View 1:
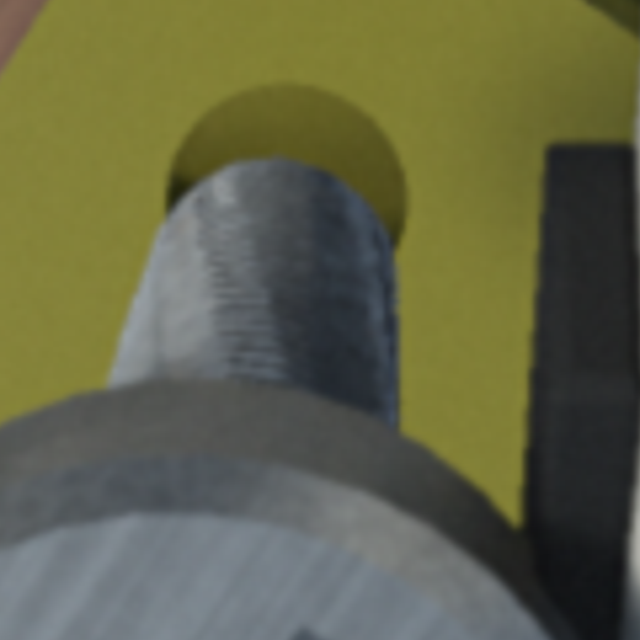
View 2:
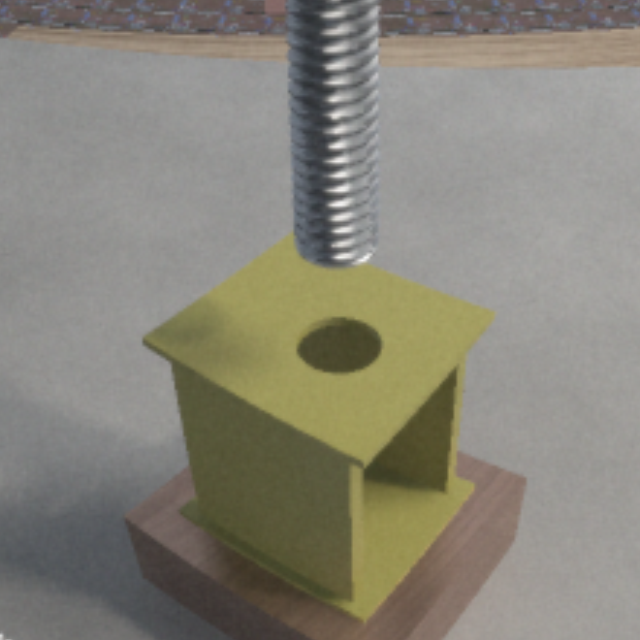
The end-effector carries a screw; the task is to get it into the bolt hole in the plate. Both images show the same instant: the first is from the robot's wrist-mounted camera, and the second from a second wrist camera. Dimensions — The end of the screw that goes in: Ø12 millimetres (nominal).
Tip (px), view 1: (274, 277)
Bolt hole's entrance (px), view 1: (286, 205)
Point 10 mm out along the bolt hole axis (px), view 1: (281, 242)
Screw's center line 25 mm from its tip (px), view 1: (255, 401)
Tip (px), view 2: (336, 245)
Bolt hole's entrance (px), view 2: (339, 344)
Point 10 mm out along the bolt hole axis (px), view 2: (338, 298)
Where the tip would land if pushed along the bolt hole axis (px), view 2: (339, 346)
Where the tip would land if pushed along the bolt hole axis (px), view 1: (286, 195)
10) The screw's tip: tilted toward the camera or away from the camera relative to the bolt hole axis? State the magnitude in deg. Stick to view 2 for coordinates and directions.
1° away
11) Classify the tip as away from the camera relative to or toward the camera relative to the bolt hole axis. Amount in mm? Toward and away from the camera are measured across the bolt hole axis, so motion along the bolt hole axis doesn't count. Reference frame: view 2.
0.5 mm toward
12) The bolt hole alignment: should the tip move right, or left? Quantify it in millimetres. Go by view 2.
0.0 mm
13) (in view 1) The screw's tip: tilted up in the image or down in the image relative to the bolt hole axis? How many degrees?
1° down
